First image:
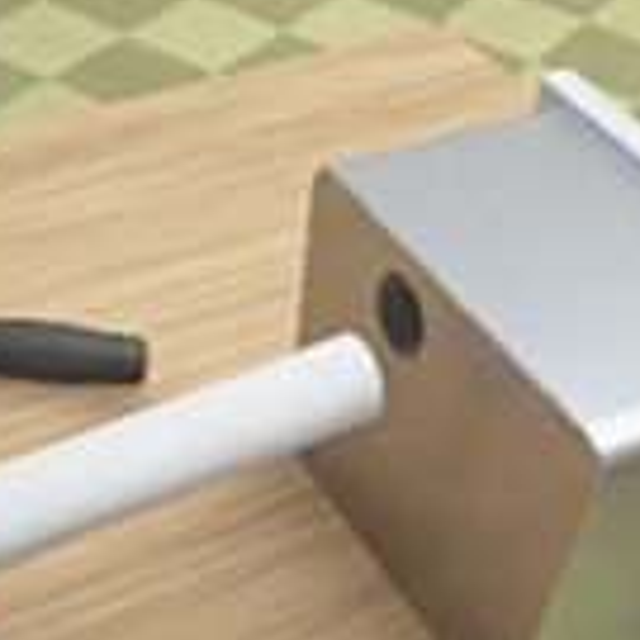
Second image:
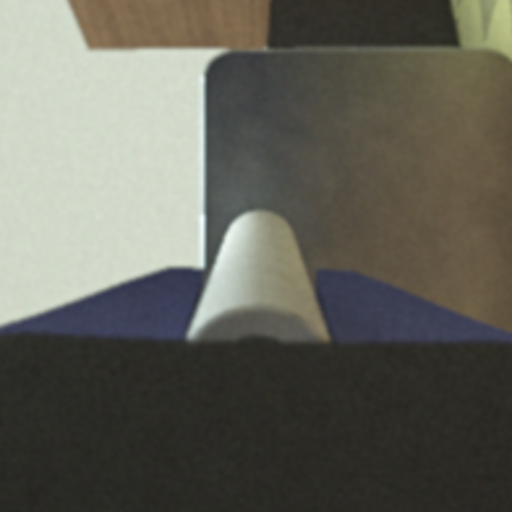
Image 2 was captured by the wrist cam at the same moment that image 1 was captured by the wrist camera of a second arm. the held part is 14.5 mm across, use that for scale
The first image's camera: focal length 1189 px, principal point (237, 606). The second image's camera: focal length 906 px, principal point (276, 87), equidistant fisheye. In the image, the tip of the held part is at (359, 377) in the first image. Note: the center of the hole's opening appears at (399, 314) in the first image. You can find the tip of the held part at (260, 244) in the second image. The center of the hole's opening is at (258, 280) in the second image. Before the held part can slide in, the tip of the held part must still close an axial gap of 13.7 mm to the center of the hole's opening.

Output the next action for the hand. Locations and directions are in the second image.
Tilt the held part's back end 3.9° left, pivoting on its tip. Shift the held part 1.3 mm left and 9.7 mm down in the image. Then guide it straight in.
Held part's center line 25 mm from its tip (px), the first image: (225, 429)
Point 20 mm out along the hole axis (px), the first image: (298, 346)
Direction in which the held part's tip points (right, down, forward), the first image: [0.89, -0.38, 0.26]
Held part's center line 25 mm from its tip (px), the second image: (260, 260)
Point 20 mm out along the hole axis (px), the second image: (251, 295)
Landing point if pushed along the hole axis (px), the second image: (264, 237)
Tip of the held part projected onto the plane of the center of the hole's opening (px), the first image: (428, 354)
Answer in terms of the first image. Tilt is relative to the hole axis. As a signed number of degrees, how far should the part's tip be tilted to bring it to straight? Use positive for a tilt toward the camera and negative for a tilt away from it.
-2.7°
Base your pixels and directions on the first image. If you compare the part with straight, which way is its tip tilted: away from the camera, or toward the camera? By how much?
Toward the camera, 2.7 degrees
